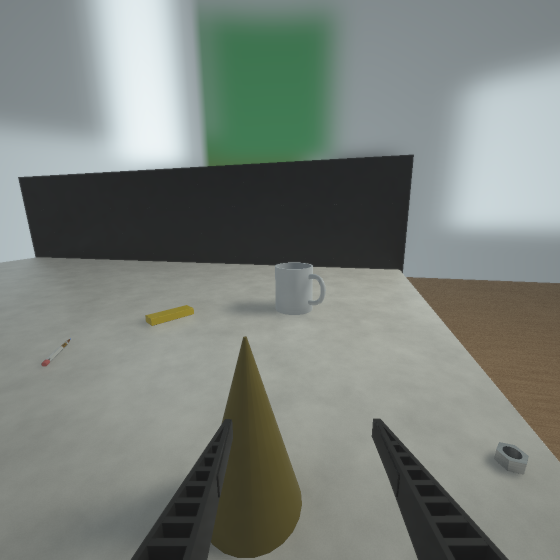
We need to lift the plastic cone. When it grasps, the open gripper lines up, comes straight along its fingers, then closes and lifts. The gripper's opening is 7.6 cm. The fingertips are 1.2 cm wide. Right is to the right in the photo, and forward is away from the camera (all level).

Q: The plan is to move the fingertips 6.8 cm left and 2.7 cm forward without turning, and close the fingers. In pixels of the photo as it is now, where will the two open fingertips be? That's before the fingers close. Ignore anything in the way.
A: (134, 397) and (252, 396)

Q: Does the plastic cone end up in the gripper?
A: No.
